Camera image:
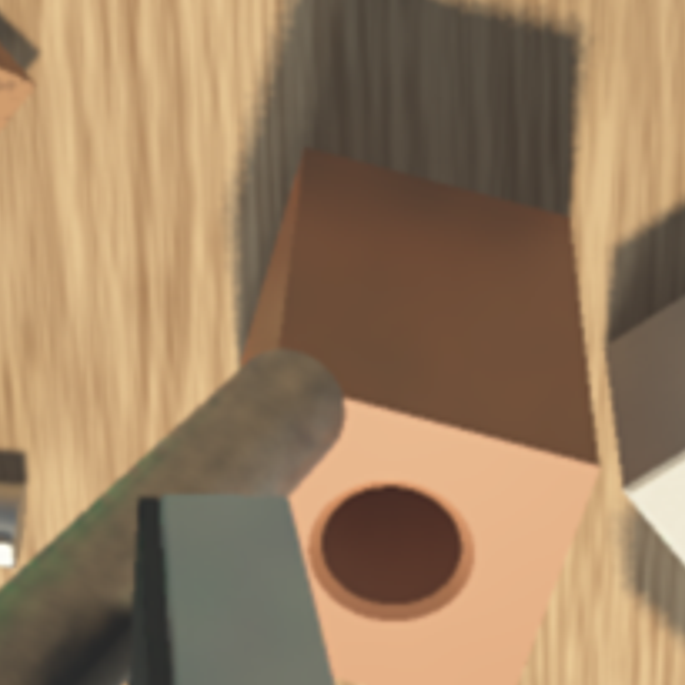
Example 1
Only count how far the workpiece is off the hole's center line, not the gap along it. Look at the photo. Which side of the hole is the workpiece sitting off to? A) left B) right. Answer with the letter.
A
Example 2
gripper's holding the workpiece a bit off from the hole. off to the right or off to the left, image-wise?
to the left
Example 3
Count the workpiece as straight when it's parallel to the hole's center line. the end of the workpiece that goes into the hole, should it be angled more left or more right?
left
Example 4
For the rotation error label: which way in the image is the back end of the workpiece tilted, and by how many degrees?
Left, 14.0°
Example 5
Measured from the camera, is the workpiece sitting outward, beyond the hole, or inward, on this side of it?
Inward
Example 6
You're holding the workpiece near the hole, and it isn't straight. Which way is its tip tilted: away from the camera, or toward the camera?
away
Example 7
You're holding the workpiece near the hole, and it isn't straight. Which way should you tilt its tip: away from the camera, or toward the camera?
toward
